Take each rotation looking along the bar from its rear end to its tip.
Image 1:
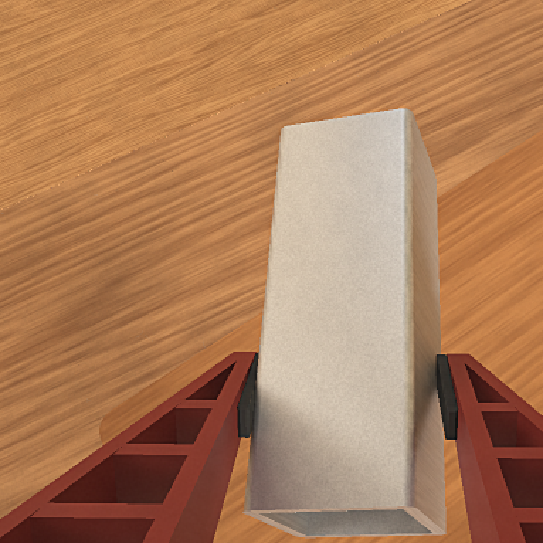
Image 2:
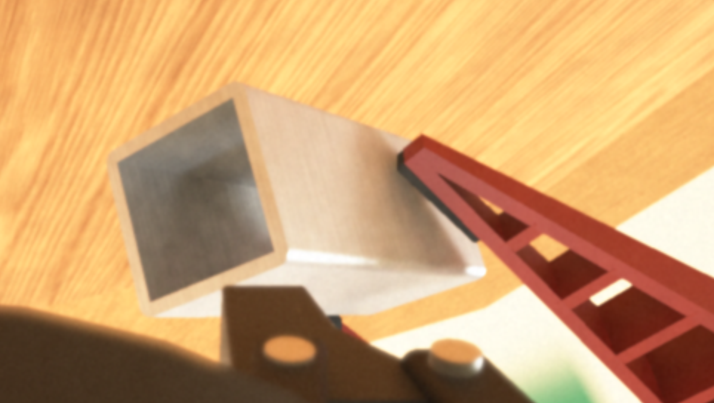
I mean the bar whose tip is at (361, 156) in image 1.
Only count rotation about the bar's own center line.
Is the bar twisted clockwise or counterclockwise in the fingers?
counterclockwise

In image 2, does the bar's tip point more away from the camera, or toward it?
toward
